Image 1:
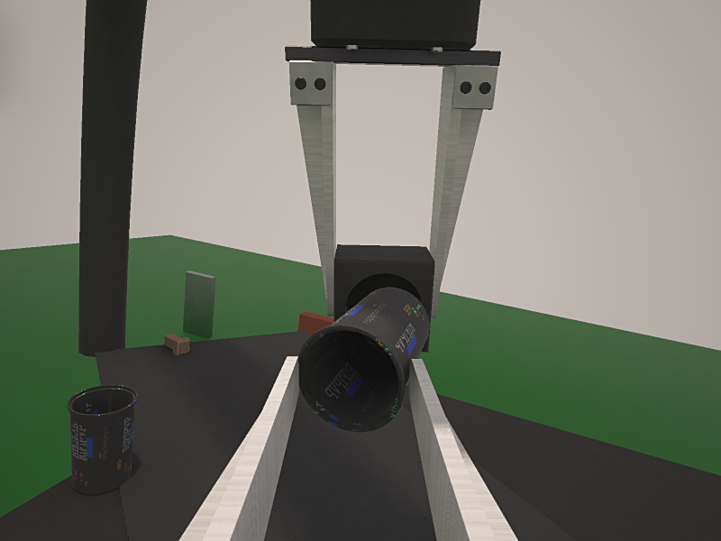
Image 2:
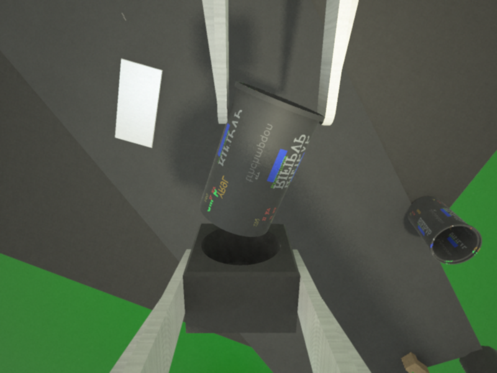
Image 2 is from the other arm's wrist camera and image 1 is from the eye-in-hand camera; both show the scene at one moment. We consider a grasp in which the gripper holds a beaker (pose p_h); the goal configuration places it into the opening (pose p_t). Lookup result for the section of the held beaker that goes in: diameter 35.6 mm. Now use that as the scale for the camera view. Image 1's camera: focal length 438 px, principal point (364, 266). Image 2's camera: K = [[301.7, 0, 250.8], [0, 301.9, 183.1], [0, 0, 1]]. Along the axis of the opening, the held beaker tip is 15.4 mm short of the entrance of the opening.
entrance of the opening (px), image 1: (384, 310)
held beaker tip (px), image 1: (392, 323)
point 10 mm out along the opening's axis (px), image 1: (385, 318)
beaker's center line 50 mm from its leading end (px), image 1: (356, 369)
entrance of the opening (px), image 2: (241, 243)
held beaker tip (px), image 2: (234, 215)
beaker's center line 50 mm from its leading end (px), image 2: (273, 118)
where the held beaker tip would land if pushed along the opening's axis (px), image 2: (234, 243)
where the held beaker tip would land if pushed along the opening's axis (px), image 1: (390, 310)
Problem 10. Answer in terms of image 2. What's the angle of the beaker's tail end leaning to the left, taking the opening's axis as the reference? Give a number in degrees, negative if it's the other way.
-20
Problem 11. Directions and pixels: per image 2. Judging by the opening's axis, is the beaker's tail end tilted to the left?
no
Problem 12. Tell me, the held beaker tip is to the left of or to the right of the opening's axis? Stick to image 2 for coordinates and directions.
left
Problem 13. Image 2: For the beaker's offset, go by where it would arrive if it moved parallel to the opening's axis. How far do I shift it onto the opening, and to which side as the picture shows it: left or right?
3 mm to the right
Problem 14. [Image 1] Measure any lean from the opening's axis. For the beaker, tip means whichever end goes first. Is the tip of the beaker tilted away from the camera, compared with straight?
Yes
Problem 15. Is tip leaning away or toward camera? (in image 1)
away
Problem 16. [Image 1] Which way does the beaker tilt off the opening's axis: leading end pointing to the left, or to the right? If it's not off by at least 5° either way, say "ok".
right
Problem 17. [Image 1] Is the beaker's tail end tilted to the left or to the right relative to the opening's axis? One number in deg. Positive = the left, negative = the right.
19
